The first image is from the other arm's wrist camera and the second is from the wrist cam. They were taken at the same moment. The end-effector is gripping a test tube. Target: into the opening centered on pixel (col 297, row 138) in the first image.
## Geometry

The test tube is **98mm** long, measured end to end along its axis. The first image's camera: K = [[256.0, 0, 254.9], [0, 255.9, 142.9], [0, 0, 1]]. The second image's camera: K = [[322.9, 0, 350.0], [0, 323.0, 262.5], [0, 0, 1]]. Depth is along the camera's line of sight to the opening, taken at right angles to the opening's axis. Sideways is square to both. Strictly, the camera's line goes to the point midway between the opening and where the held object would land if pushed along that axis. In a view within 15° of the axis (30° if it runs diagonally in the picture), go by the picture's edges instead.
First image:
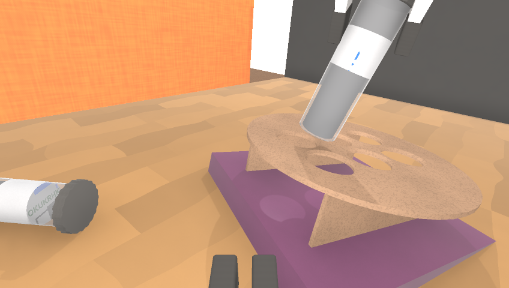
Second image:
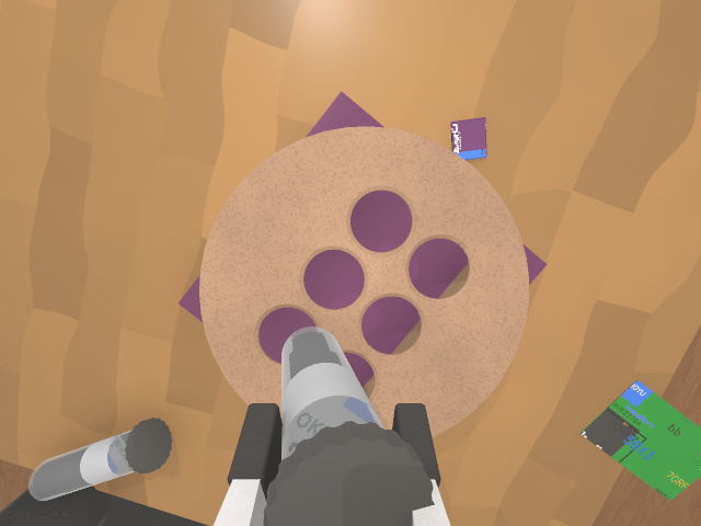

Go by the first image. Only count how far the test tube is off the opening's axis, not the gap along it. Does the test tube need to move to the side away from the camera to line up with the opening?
Yes

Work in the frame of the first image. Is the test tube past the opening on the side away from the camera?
No

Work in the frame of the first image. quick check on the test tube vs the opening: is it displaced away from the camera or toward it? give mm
toward the camera, 7.0 mm

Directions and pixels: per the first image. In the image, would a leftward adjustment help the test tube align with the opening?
Yes

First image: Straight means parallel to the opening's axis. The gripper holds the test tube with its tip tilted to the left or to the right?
The tip is tilted to the left.

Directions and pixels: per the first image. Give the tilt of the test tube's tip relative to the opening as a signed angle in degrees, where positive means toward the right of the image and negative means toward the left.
-12°
